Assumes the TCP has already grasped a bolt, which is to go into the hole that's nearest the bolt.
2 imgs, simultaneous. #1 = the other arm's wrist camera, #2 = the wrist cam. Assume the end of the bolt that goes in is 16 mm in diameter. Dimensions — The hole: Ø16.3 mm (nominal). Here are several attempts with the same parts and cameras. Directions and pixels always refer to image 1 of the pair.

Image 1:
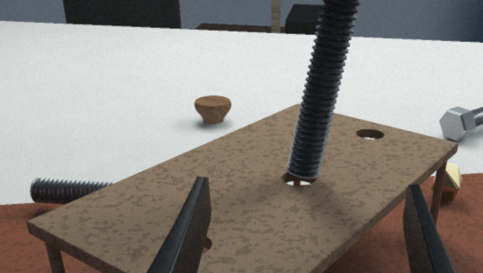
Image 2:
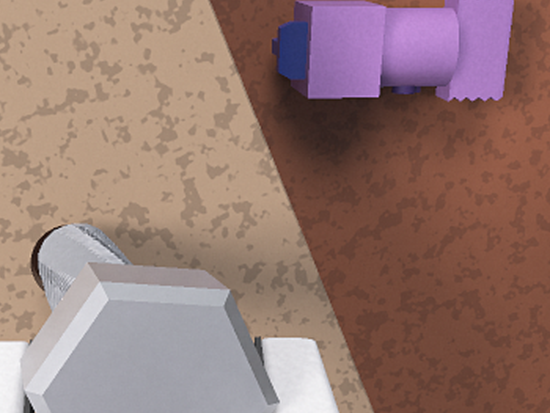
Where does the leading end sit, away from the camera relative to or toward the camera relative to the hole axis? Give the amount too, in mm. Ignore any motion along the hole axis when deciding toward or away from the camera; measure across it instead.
toward, 0.3 mm

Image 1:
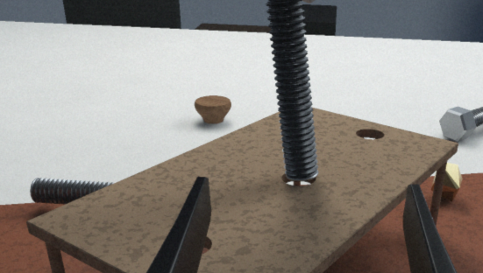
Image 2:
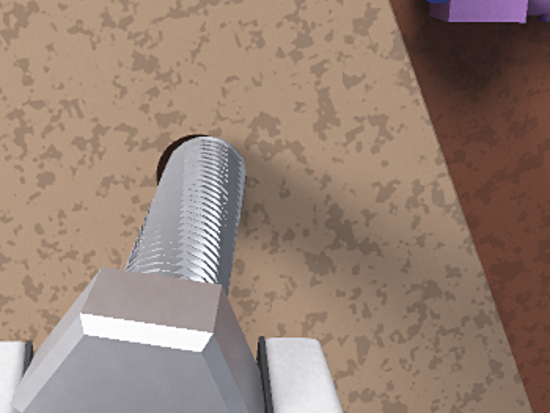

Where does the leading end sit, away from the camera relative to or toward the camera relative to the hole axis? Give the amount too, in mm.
toward, 1.1 mm

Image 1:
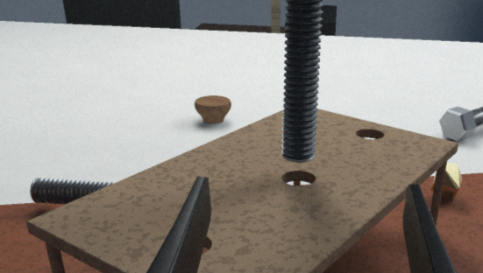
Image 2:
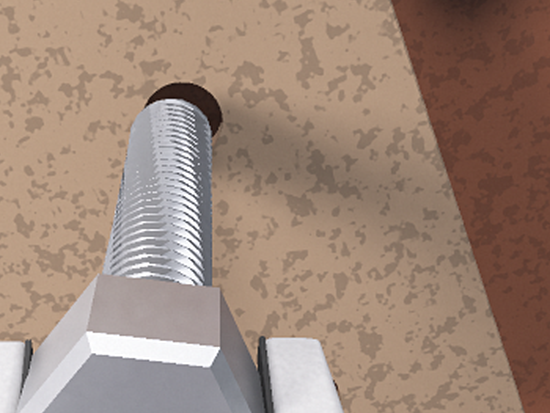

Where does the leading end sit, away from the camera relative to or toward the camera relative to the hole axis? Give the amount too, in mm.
away, 1.8 mm
